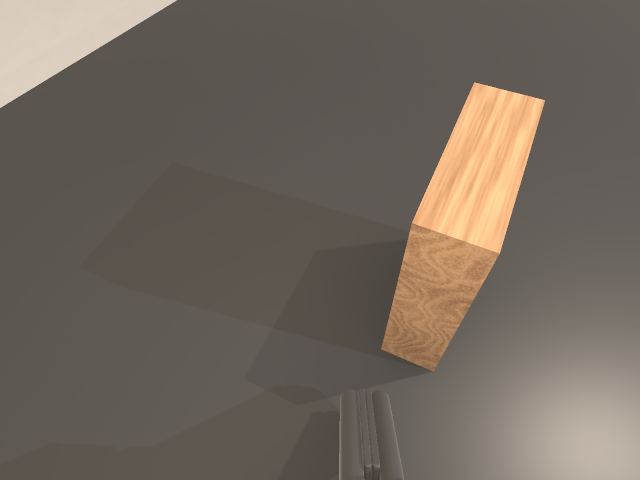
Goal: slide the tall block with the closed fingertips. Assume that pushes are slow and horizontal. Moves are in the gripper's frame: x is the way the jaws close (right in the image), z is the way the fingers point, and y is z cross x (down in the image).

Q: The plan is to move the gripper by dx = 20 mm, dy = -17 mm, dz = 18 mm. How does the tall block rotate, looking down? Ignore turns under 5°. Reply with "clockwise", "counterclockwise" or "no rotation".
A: counterclockwise
